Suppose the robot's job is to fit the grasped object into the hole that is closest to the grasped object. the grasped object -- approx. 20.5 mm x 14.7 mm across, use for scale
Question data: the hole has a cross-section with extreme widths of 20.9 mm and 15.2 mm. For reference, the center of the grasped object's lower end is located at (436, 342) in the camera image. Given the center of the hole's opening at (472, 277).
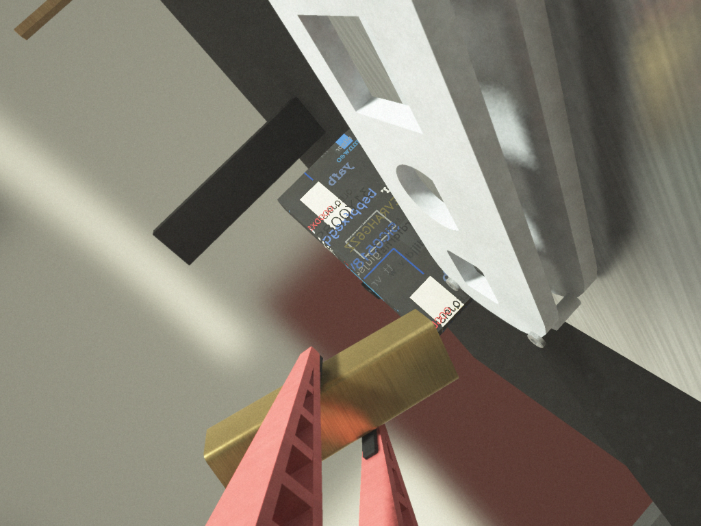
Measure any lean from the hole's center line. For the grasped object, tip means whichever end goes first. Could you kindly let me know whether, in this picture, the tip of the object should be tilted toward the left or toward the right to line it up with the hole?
The tip should be tilted toward the left.
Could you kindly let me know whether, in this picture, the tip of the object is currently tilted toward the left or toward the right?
The tip is tilted toward the right.
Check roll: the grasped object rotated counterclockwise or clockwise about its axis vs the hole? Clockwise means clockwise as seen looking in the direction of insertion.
Counterclockwise
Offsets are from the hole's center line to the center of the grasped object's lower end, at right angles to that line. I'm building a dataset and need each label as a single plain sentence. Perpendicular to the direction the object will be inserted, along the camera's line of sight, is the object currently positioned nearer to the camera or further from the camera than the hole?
It is positioned nearer to the camera.
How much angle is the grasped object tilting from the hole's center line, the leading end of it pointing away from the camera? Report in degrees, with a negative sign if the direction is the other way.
6
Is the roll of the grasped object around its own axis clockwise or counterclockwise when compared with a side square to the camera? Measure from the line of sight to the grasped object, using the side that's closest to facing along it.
Clockwise
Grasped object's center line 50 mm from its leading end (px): (288, 430)
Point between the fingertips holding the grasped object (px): (342, 385)
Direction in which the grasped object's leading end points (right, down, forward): [0.87, -0.48, 0.12]
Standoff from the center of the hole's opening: 23.4 mm
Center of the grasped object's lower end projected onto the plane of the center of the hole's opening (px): (488, 286)
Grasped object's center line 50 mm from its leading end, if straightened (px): (318, 468)
